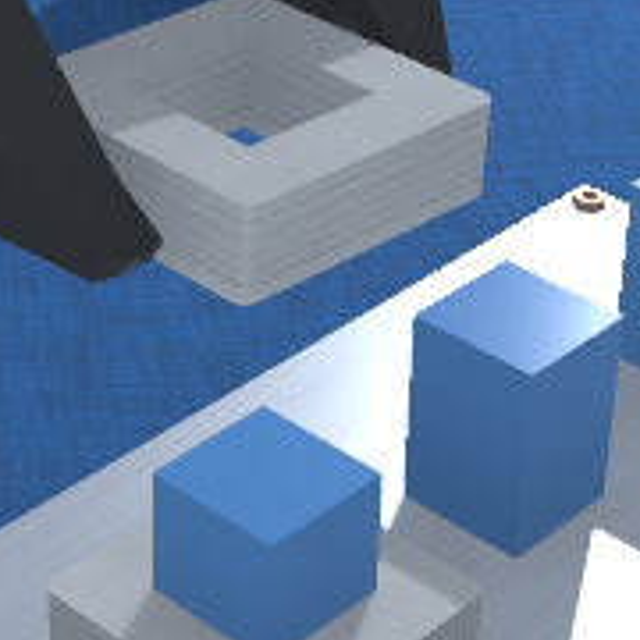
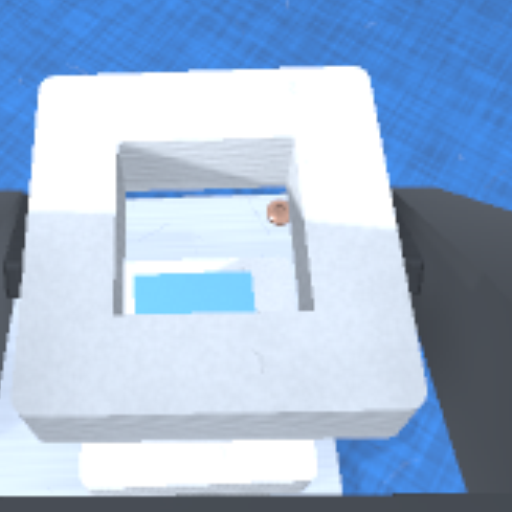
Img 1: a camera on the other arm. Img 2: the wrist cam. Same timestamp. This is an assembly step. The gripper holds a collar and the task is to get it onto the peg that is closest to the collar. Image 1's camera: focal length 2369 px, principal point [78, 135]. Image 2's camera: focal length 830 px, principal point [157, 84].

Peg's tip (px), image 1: [267, 473]
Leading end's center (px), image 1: [243, 183]
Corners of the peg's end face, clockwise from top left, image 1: [152, 472], [263, 405], [382, 473], [271, 546]
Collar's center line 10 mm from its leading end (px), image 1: [246, 112]
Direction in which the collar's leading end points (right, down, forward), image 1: [-0.01, 0.89, 0.46]
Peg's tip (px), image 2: [196, 331]
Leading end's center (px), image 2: [209, 264]
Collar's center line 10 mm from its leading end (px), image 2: [209, 232]
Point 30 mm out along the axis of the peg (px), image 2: [202, 264]
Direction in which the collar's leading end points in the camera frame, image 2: [0.05, 0.57, 0.82]
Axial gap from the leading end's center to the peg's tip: 42.8 mm
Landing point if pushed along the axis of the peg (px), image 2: [198, 361]
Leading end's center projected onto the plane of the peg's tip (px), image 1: [238, 455]
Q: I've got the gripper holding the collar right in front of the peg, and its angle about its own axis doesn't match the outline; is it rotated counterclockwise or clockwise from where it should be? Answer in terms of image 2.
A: It's rotated 2° clockwise from where it should be.
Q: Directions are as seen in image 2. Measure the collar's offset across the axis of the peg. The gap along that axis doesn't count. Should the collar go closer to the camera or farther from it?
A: Farther
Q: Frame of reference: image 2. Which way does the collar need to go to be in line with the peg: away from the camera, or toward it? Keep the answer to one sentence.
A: It needs to go away from the camera.
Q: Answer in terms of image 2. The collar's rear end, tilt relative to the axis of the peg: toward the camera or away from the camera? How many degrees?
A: Toward, 1 deg
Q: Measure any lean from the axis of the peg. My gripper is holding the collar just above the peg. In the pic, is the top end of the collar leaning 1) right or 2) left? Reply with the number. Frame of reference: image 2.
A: 2
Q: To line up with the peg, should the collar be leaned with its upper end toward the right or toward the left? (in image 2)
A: Its upper end should be leaned toward the right.
